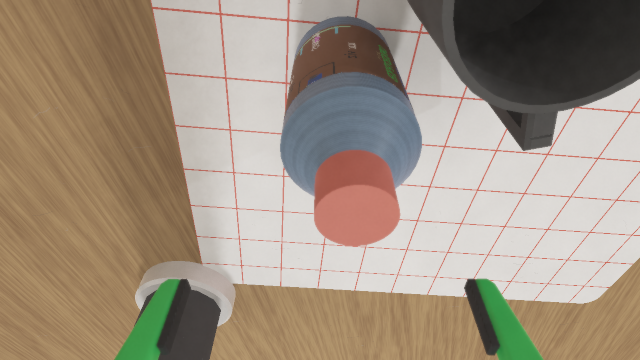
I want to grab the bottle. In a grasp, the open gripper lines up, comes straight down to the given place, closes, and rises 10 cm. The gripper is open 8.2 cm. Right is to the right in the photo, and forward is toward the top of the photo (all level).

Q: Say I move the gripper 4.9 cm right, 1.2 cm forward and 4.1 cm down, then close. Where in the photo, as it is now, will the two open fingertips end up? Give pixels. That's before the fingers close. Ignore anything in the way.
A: (349, 168) and (575, 167)

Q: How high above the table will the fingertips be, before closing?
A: 10.1 cm

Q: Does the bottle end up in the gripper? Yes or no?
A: No

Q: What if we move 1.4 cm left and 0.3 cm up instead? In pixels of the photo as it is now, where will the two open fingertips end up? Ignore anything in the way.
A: (140, 289) and (419, 289)

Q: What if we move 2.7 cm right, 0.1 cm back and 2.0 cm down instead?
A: (284, 235) and (524, 234)

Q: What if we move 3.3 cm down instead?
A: (215, 206) and (438, 205)

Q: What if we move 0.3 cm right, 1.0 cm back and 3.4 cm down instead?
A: (228, 223) and (439, 222)

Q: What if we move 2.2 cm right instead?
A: (262, 283) and (539, 283)

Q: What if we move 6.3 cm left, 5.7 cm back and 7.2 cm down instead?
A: (136, 232) and (284, 231)

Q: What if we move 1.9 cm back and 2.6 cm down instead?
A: (220, 253) and (432, 253)
